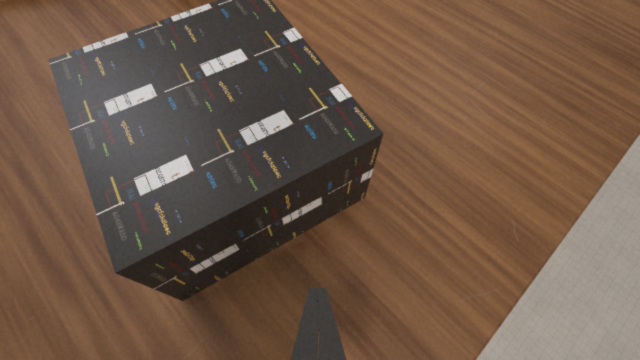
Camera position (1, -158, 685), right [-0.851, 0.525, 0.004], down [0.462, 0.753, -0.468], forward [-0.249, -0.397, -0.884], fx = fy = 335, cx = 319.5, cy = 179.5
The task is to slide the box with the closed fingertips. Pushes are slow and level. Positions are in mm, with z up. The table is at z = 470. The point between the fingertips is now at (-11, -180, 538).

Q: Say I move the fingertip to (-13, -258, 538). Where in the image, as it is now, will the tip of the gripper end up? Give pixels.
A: (241, 154)

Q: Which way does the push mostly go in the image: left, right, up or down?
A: up

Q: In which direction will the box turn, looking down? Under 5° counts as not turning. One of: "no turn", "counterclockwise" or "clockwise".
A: no turn

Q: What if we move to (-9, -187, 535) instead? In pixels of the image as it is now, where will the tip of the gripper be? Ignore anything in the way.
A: (303, 281)

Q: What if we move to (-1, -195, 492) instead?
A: (286, 291)

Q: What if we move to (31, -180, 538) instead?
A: (224, 350)
